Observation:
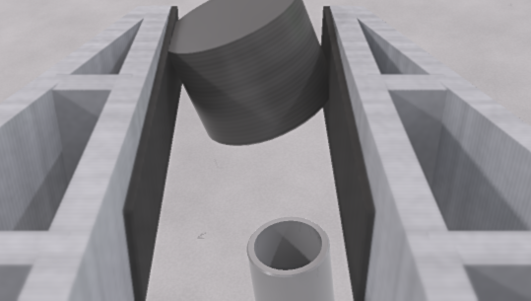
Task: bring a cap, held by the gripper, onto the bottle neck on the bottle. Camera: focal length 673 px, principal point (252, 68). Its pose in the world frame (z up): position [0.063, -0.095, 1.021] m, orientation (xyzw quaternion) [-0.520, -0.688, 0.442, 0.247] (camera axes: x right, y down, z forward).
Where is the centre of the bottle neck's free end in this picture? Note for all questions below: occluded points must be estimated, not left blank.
(287, 244)
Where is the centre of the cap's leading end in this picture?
(269, 104)
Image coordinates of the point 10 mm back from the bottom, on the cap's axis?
(238, 33)
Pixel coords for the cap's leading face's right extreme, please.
(334, 80)
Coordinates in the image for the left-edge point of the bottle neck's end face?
(246, 249)
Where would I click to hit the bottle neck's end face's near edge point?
(291, 275)
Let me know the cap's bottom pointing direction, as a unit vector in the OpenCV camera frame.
[0.37, 0.84, 0.40]
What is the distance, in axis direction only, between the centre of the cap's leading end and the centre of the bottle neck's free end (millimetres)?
25.9
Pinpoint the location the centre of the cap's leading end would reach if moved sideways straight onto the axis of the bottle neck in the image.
(268, 90)
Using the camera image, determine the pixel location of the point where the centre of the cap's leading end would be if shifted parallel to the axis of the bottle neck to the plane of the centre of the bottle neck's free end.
(289, 261)
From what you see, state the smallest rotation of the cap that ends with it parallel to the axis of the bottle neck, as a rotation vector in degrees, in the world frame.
[-15, -2, 0]
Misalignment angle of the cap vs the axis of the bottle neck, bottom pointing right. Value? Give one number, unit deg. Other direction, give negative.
15
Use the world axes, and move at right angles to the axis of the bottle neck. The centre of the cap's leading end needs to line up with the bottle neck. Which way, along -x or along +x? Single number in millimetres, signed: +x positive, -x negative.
-3.1
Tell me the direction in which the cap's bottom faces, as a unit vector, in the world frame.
[-0.04, 0.26, -0.96]
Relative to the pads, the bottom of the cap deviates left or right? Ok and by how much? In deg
22 degrees right
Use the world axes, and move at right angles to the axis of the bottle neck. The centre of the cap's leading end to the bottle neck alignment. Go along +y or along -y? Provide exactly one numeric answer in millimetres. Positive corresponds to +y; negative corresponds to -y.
-1.2
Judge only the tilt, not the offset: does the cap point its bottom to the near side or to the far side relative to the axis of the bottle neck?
Near side
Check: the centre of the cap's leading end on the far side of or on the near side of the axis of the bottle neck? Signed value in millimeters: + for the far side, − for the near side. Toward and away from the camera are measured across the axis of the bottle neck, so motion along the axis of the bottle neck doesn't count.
-3.3
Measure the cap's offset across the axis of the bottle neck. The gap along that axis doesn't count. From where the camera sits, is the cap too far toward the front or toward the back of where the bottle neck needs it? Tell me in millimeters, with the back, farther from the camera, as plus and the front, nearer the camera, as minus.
-3.3 mm
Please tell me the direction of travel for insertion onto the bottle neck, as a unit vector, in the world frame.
[0.00, 0.00, -1.00]
